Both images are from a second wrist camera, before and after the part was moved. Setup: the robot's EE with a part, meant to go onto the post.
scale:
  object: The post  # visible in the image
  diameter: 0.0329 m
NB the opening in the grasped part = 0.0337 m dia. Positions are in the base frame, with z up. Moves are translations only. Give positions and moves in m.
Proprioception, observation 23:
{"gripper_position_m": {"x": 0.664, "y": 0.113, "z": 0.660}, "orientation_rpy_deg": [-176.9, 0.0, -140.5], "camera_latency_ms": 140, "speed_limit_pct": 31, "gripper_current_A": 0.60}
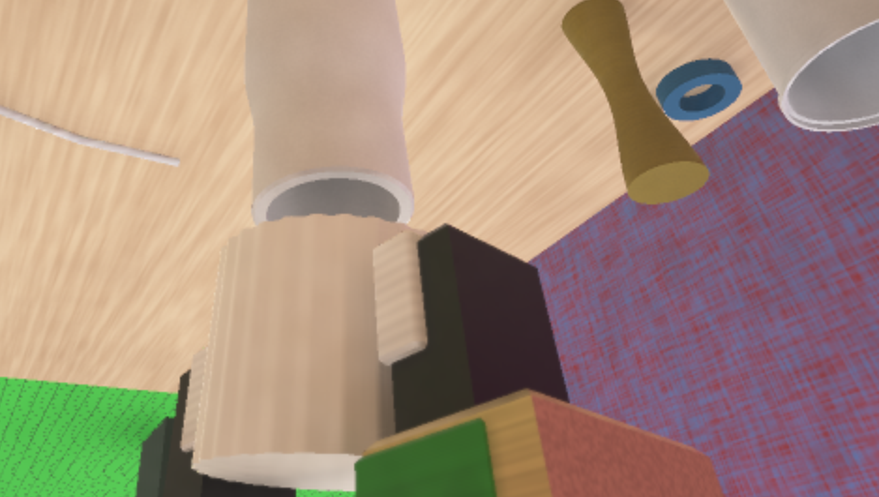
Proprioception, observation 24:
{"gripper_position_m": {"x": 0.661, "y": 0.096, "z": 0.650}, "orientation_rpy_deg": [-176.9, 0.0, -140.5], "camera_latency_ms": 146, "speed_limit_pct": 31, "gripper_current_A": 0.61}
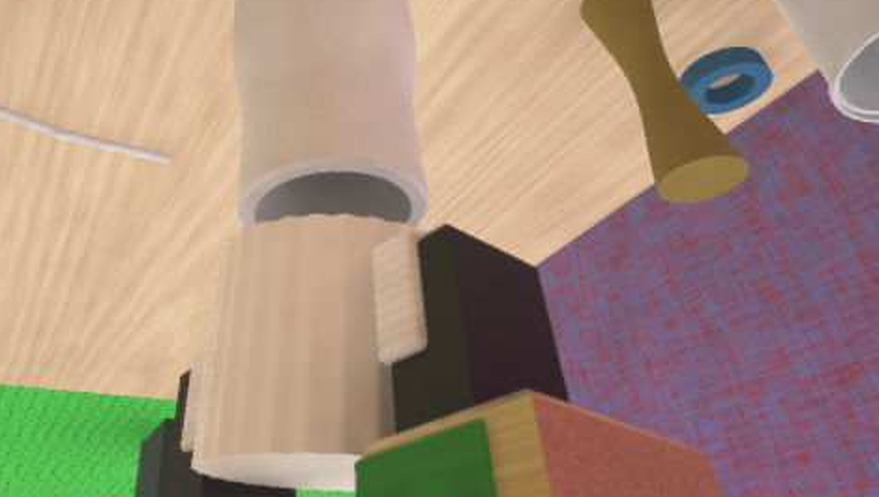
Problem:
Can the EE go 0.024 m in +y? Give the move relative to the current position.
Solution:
{"x": 0.000, "y": 0.024, "z": 0.000}

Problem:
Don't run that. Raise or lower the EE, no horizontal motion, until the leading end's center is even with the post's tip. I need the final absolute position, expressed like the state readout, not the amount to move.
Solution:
{"x": 0.661, "y": 0.096, "z": 0.641}

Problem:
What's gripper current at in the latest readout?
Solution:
0.61 A

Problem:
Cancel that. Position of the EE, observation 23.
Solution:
{"x": 0.664, "y": 0.113, "z": 0.660}
